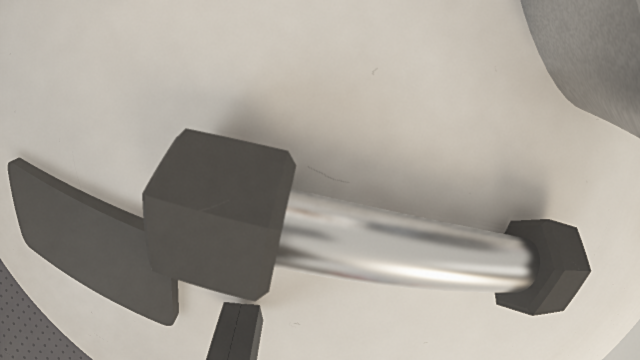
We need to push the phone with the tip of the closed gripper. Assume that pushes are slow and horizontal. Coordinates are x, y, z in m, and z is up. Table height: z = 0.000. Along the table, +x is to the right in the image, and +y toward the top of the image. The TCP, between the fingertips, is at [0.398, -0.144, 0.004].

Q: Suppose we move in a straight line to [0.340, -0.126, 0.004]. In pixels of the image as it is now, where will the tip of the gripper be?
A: [131, 268]

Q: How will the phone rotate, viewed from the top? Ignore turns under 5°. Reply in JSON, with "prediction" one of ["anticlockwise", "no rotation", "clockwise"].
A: {"prediction": "no rotation"}

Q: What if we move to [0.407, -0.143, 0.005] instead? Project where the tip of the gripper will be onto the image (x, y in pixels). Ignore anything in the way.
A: [260, 307]

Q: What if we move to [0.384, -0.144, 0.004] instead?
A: [215, 306]

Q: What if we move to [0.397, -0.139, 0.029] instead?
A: [226, 344]
